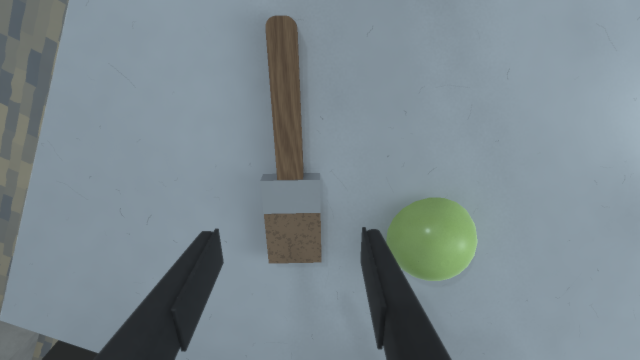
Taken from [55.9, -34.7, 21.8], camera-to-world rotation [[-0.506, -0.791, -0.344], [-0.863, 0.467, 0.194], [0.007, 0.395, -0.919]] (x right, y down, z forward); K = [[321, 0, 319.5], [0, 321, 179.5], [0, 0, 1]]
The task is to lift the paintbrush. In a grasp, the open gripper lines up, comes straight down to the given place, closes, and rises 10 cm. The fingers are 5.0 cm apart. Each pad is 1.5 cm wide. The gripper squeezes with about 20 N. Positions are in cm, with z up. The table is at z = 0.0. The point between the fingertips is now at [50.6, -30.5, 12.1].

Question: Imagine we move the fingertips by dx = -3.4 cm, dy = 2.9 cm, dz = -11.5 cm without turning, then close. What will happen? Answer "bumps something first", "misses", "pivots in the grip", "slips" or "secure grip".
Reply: secure grip

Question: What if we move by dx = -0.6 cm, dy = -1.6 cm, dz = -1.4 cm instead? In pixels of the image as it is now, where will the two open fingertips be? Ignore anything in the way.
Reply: [272, 219] and [398, 218]

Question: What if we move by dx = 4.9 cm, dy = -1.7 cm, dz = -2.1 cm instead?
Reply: [191, 93] and [331, 92]
